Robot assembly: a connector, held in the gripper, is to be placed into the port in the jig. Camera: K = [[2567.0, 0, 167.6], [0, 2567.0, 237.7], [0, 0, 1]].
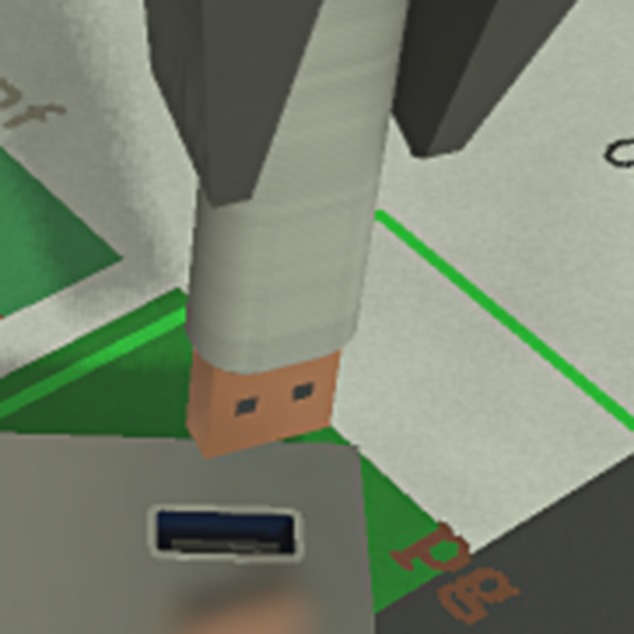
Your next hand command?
Roll the connector 21.7 degrees clockwise, as seen from its back end. Move the connector 2 mm left and 3 mm closer to the camera. Then push it straight in.
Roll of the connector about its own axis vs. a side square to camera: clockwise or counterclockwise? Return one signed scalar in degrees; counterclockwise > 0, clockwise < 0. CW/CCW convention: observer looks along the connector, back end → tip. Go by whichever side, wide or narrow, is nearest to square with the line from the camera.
29.1
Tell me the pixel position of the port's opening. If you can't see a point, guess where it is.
[225, 533]
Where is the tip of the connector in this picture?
[258, 426]
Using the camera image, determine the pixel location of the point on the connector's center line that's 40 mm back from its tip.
[302, 68]
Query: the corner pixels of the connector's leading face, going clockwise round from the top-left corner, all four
[184, 425], [309, 392], [331, 427], [204, 461]
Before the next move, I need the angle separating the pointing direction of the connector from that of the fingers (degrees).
15.5 degrees
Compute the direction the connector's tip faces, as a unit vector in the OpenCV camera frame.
[-0.06, 0.73, 0.68]
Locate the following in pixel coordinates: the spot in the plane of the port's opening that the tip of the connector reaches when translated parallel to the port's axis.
[247, 513]
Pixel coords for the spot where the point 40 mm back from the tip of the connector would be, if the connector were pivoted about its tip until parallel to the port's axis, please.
[302, 68]
